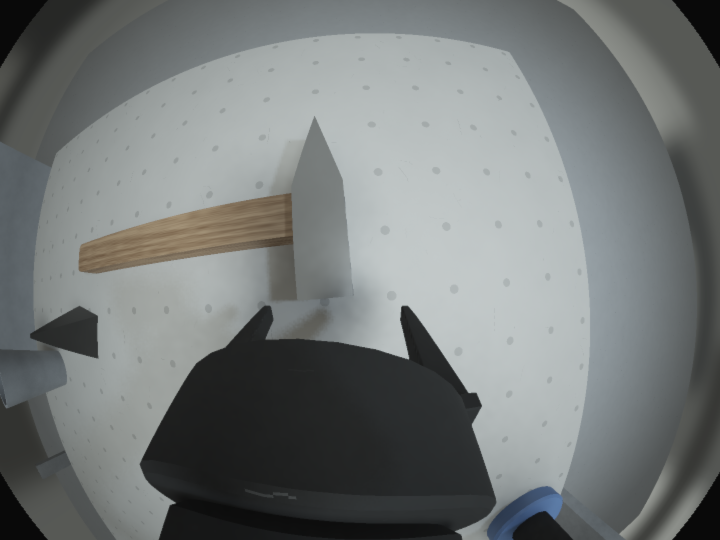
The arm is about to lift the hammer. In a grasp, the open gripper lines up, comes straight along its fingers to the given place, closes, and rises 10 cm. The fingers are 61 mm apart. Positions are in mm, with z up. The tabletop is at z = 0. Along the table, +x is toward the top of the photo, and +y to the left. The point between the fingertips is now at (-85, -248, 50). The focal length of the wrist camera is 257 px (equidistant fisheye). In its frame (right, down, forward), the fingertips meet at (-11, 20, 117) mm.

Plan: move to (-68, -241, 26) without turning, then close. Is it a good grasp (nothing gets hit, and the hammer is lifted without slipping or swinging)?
No

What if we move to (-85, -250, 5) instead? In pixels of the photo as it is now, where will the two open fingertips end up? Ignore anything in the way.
(296, 308) and (391, 307)

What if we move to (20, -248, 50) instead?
(286, 124) and (393, 121)

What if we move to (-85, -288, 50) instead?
(354, 314) and (476, 310)

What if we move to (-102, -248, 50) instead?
(272, 347) and (400, 348)

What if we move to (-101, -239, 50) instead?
(254, 344) and (380, 347)

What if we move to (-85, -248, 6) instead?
(293, 308) and (388, 308)
